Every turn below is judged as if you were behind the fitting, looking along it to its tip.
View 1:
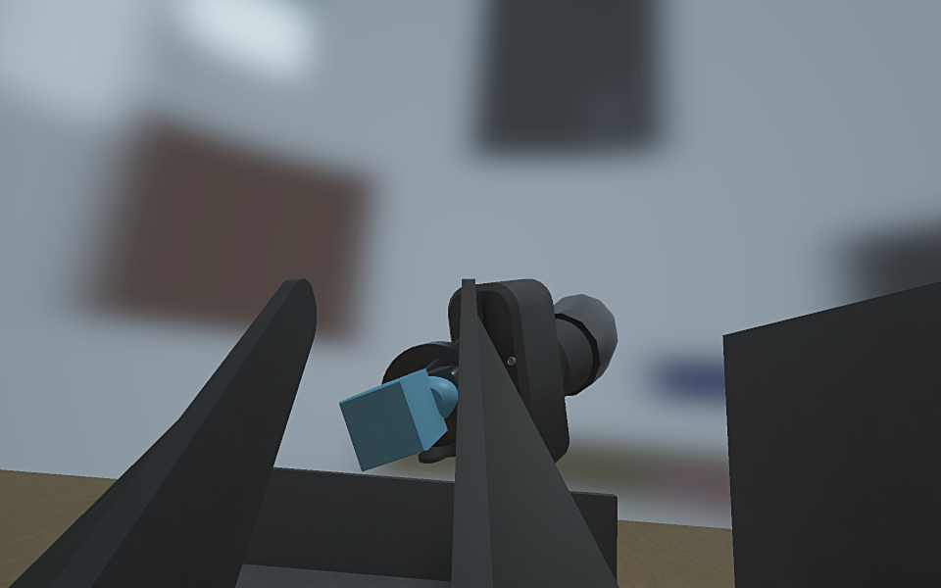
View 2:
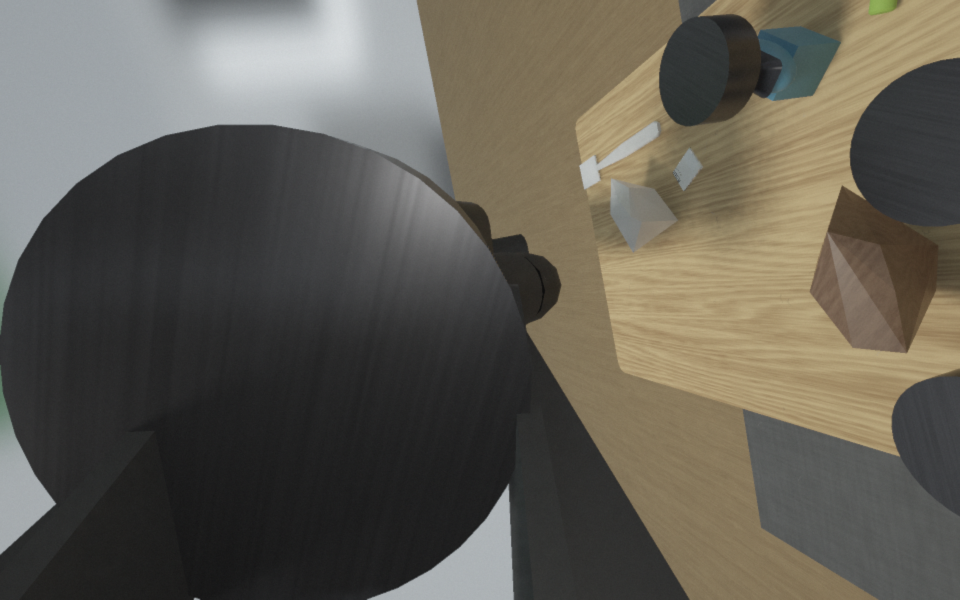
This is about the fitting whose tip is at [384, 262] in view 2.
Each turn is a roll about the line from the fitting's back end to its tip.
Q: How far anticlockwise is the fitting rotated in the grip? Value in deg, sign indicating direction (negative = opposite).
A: -15
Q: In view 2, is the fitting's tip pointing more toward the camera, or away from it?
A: Away
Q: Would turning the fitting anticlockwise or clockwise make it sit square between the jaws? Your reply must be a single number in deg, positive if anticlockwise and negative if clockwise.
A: 15
